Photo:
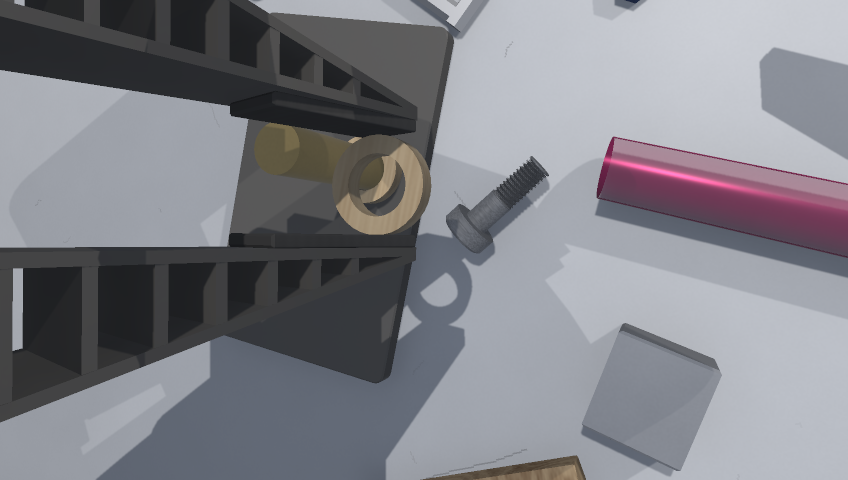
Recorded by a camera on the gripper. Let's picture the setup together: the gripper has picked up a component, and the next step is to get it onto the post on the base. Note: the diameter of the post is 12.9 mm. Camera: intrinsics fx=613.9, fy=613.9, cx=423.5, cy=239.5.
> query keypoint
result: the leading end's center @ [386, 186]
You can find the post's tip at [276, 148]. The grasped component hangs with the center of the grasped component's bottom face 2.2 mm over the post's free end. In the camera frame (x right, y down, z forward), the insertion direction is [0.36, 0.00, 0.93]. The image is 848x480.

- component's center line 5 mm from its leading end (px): [376, 184]
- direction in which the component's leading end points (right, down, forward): [0.36, -0.01, 0.93]
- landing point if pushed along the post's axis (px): [390, 187]
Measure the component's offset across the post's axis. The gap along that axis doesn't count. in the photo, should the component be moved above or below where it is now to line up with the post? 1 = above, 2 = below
1
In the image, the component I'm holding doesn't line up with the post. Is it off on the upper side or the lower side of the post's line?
lower
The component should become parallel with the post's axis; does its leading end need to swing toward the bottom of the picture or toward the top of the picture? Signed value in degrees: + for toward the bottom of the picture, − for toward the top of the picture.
0
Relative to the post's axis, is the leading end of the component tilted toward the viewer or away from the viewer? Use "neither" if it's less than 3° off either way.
neither
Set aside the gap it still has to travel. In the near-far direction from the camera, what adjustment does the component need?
Move it farther from the camera.
